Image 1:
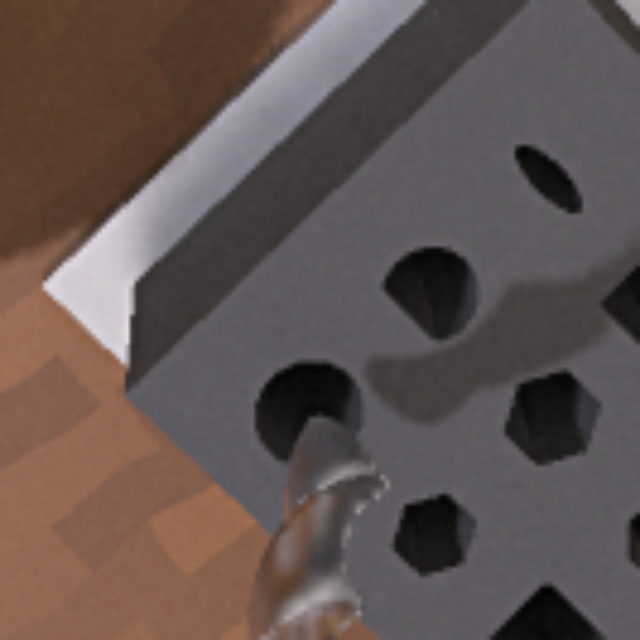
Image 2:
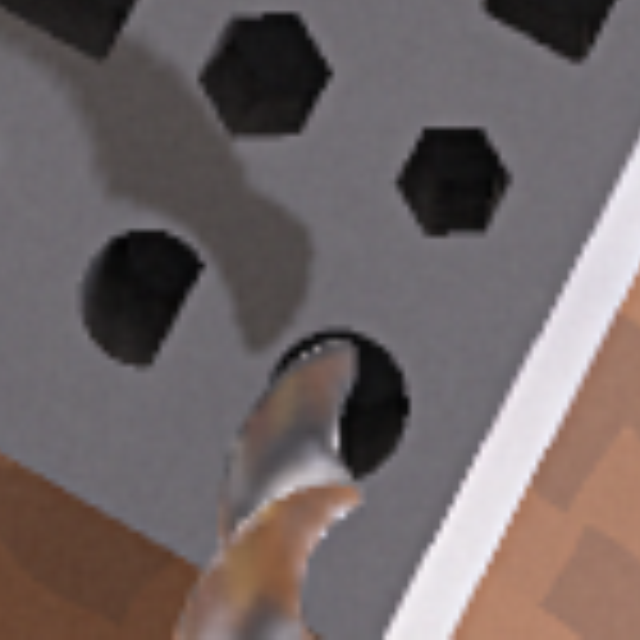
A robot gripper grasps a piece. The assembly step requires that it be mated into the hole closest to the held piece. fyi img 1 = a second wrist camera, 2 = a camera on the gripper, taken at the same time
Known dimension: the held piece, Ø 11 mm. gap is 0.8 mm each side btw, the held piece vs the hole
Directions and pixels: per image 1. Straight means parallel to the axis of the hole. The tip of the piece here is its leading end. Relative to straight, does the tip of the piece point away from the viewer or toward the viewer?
away

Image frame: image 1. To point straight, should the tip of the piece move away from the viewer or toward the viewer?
toward

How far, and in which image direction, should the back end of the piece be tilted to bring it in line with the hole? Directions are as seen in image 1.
9° to the right

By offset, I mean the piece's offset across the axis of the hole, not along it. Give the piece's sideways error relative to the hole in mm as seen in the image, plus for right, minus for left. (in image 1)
+3.2 mm

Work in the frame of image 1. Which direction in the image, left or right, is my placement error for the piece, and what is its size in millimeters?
Right, 3.2 mm
